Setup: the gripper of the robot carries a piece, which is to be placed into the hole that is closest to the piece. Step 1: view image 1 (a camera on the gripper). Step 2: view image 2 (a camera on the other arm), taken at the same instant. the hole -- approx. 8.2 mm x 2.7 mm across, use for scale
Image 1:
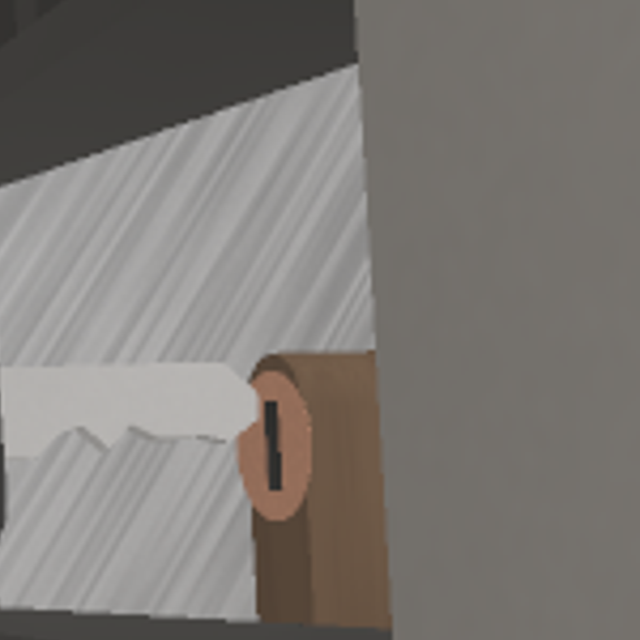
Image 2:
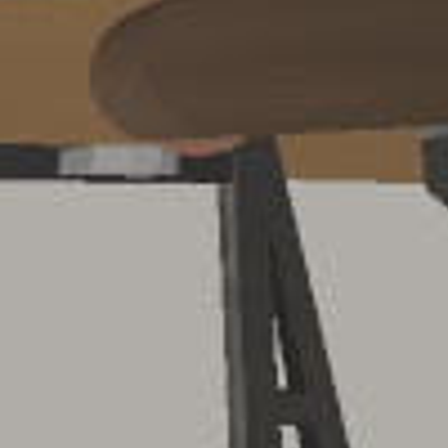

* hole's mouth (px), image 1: (273, 445)
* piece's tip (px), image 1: (251, 406)
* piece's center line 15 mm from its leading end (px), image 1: (93, 411)
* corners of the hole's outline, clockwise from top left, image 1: (263, 402), (278, 400), (283, 490), (268, 491)
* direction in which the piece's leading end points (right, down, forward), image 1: [0.96, -0.03, 0.28]
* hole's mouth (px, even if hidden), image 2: (196, 68)
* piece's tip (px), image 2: (145, 159)
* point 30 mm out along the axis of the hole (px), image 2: (134, 85)
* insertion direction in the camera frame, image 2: [0.29, -0.10, -0.95]
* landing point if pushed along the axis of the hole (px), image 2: (158, 158)
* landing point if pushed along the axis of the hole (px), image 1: (310, 404)
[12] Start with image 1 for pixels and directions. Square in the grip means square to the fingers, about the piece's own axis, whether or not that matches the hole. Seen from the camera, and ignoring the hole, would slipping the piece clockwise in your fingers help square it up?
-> Yes
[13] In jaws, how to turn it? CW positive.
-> +4°
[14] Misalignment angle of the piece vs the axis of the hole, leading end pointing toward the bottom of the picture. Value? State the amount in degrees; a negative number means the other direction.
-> 0
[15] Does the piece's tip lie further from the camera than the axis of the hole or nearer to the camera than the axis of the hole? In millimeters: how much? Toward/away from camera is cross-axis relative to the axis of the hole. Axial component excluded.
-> 6.8 mm nearer
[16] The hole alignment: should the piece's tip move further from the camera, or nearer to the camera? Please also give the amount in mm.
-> 6.8 mm further
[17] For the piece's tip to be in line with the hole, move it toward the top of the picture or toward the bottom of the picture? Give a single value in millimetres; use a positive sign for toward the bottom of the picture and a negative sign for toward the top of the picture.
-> 3.6
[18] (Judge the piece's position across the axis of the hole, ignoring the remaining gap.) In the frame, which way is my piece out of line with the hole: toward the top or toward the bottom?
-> top
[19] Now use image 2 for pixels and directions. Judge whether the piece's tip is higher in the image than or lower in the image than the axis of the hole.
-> lower
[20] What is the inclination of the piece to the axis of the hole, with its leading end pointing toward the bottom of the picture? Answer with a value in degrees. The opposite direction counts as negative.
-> 0
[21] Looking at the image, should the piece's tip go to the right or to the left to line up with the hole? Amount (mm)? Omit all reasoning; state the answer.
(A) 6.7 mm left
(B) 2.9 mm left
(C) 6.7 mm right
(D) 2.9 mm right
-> D
